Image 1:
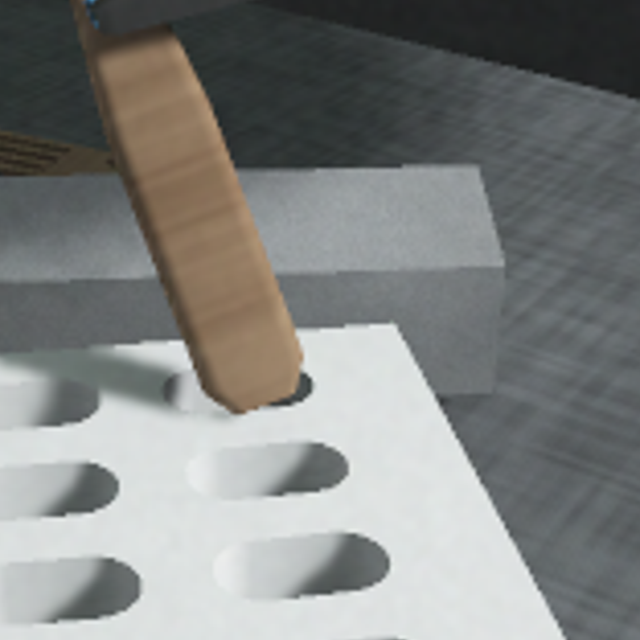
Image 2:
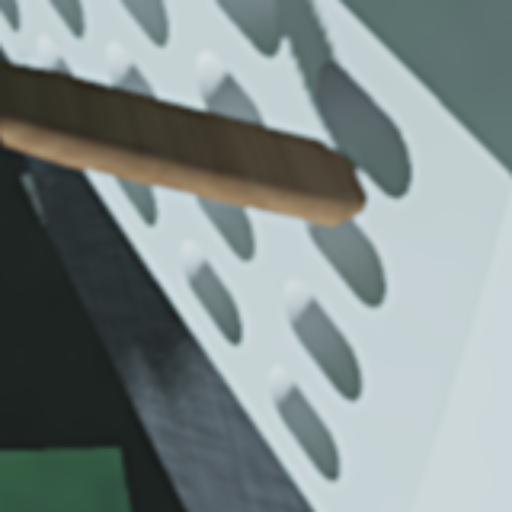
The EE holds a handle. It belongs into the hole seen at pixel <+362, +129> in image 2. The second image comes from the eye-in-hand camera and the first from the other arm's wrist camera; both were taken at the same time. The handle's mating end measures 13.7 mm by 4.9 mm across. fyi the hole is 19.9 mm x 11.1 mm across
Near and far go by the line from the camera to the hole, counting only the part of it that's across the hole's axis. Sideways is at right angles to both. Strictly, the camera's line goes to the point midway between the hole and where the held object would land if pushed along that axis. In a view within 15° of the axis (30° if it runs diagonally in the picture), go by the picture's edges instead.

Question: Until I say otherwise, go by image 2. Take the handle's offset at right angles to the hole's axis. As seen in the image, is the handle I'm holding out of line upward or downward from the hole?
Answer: downward
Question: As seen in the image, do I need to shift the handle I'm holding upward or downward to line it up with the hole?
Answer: upward
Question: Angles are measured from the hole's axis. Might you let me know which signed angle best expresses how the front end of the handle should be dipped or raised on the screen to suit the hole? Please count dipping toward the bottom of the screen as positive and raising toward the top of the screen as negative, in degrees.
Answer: -29°
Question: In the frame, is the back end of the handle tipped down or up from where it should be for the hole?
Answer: up
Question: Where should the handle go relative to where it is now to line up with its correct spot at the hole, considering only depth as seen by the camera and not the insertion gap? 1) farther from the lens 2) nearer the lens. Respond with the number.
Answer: 2
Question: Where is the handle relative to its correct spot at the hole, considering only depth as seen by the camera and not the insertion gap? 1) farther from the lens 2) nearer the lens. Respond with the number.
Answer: 1
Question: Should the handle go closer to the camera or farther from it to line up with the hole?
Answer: Closer
